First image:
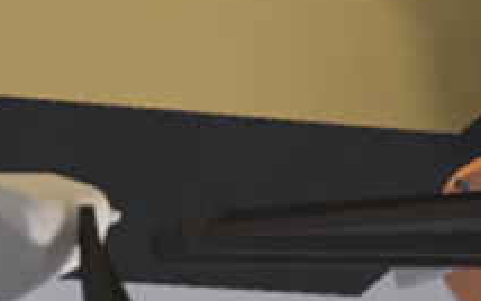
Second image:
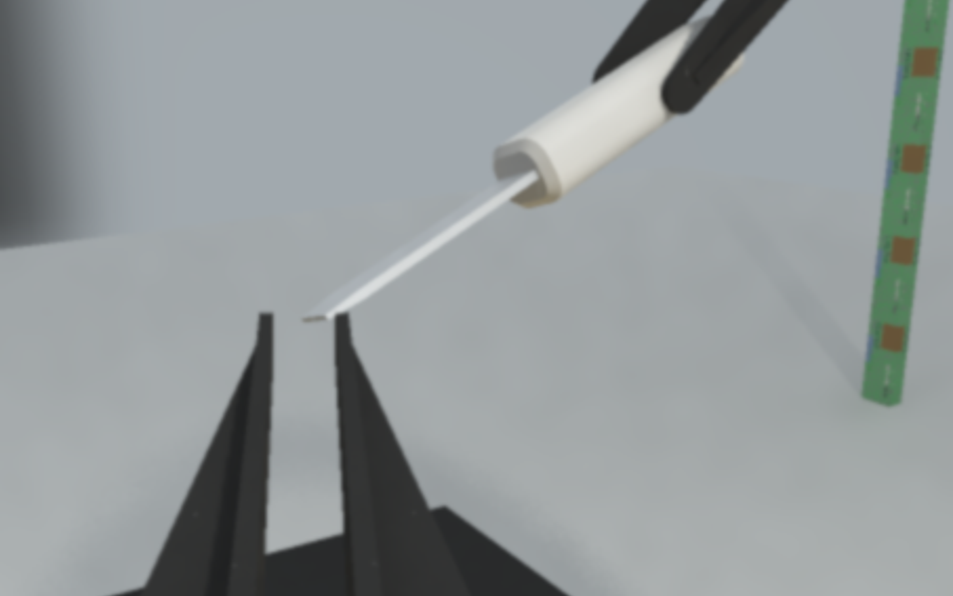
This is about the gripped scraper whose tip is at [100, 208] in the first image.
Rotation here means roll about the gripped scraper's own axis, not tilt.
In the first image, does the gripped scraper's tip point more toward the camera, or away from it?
Away

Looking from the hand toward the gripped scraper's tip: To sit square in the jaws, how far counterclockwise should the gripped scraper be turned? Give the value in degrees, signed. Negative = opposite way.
17

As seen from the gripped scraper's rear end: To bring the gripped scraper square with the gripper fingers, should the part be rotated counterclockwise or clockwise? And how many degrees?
17 deg counterclockwise

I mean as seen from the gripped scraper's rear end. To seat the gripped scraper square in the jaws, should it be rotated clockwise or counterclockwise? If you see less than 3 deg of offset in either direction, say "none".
Counterclockwise

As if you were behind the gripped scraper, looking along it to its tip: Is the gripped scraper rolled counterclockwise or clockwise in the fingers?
Clockwise
